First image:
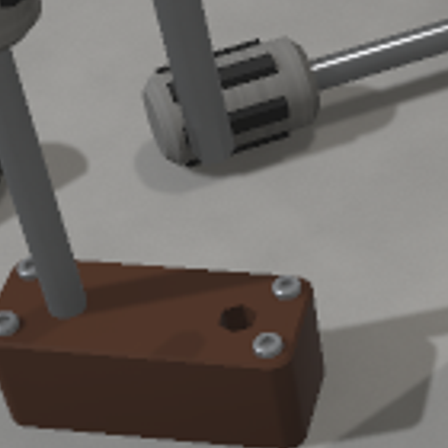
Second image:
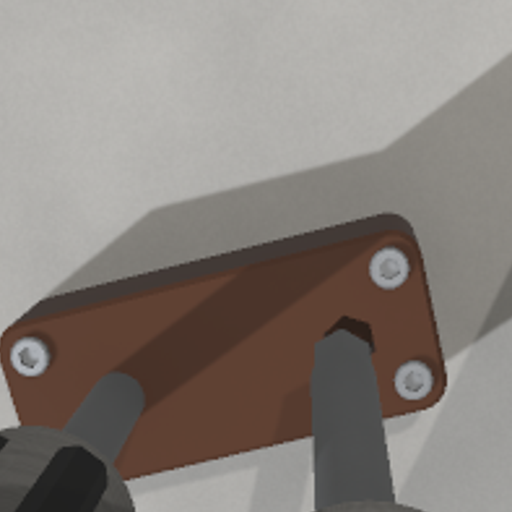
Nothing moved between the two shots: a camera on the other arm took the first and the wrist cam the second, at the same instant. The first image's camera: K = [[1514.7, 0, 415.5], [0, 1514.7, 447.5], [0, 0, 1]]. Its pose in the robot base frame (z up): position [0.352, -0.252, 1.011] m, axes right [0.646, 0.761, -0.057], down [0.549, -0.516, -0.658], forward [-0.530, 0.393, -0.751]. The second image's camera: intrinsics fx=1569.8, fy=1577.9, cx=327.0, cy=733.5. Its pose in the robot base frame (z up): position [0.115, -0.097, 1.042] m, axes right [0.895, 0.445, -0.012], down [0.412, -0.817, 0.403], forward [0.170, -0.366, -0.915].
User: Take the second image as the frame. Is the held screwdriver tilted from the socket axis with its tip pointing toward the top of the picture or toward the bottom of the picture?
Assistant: up
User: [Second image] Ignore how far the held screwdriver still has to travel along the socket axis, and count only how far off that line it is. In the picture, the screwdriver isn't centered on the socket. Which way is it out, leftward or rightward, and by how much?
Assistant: Leftward, 1.2 mm
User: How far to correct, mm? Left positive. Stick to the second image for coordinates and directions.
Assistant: -1.2 mm
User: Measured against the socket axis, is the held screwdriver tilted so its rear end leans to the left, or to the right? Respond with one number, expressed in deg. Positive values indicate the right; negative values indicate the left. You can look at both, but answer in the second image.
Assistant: 2
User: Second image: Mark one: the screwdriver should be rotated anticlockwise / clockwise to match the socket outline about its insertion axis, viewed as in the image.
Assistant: anticlockwise
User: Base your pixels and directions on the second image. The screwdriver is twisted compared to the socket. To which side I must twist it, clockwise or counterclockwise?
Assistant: Counterclockwise
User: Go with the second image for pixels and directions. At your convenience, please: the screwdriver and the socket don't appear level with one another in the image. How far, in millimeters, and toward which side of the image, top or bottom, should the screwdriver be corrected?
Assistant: Toward the bottom, 5.0 mm
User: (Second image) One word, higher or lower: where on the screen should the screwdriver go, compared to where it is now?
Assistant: lower
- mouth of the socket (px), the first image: [237, 318]
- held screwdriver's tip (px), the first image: [214, 152]
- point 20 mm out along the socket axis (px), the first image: [223, 249]
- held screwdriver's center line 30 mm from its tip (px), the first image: [185, 32]
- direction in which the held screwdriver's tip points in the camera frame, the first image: [0.07, 0.57, 0.82]
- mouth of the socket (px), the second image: [349, 342]
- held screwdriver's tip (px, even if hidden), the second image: [341, 358]
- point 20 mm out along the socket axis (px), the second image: [349, 366]
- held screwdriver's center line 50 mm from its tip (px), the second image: [354, 491]
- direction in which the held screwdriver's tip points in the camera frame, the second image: [-0.02, -0.50, 0.87]
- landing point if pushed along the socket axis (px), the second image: [342, 311]
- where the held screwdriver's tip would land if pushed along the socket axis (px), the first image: [243, 302]
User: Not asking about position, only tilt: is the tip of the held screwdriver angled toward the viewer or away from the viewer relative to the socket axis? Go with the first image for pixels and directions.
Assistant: away
